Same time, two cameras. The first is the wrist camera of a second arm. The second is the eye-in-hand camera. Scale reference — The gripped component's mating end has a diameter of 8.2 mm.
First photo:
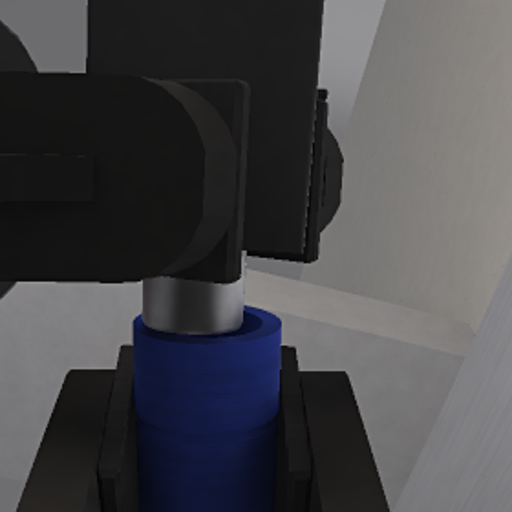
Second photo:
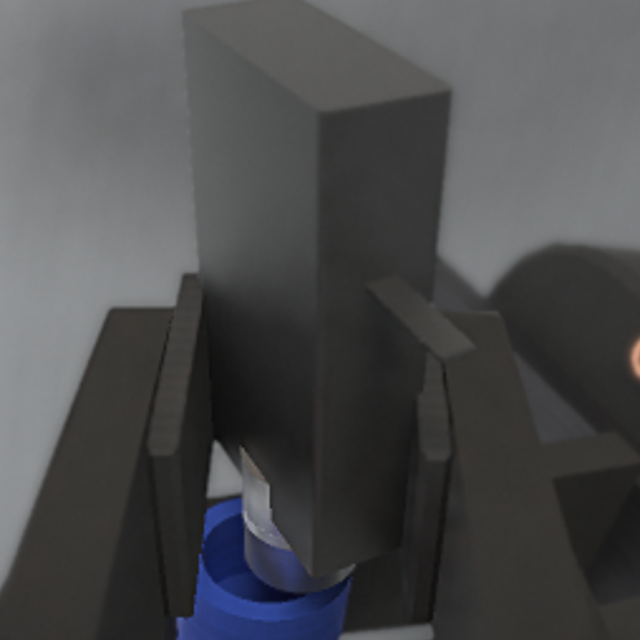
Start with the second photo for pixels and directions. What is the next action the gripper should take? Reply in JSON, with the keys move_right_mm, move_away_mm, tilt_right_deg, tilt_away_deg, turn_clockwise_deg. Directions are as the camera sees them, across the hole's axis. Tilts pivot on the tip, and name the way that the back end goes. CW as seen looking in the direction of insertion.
{"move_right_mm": -2.5, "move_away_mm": -0.1, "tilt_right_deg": 5, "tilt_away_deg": 0, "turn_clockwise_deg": 0}
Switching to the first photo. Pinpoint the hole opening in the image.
(207, 321)
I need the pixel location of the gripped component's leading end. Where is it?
(192, 323)
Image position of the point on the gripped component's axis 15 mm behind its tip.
(199, 138)
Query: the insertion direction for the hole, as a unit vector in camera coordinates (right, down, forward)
[-0.01, 0.90, 0.44]
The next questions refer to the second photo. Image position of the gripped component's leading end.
(302, 553)
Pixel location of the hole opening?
(266, 555)
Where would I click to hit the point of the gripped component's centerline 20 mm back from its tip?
(303, 317)
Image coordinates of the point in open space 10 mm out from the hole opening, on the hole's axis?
(276, 448)
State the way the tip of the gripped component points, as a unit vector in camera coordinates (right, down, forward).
[0.00, 0.78, 0.63]
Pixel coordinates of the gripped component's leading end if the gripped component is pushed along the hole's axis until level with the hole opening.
(301, 558)
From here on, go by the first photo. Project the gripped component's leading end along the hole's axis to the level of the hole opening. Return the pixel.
(192, 329)
